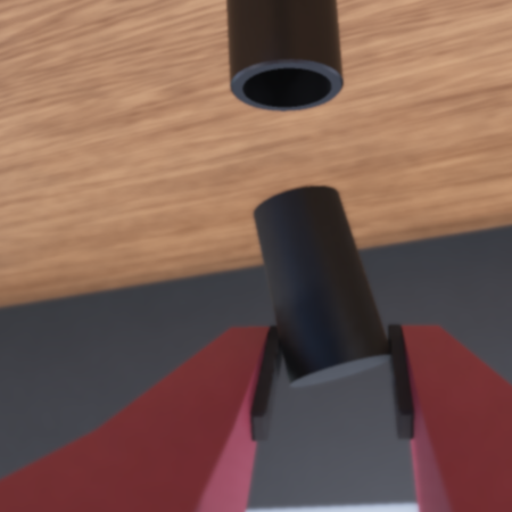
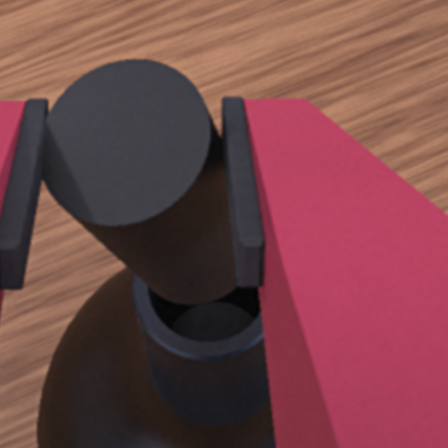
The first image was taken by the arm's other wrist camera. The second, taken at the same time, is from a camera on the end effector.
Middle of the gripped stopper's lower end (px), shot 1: x=296, y=205
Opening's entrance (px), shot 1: x=287, y=88
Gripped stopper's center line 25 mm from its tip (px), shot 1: x=336, y=352
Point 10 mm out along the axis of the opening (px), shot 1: x=290, y=142
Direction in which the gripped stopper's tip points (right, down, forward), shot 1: [-0.27, -0.92, 0.28]
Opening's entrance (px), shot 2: x=208, y=281
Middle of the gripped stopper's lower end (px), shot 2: x=195, y=239
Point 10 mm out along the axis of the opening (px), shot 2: x=204, y=250
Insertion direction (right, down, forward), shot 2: [0.05, 0.60, 0.80]
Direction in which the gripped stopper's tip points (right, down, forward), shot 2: [0.24, 0.52, 0.82]
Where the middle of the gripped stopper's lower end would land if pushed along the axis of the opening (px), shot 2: x=204, y=312
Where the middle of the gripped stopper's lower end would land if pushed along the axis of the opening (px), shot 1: x=288, y=78
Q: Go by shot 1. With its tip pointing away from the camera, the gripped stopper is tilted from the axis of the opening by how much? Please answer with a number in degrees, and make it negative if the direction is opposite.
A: +5
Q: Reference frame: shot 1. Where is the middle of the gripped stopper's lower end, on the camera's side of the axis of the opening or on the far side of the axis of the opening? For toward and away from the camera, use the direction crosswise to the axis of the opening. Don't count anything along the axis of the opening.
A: Camera's side
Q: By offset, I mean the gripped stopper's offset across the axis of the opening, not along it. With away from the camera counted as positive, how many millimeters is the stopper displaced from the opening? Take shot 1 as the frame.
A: -4 mm
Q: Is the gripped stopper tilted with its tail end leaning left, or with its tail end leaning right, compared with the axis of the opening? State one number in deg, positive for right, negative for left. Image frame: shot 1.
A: +11
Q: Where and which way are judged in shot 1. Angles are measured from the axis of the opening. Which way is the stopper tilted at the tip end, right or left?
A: Left
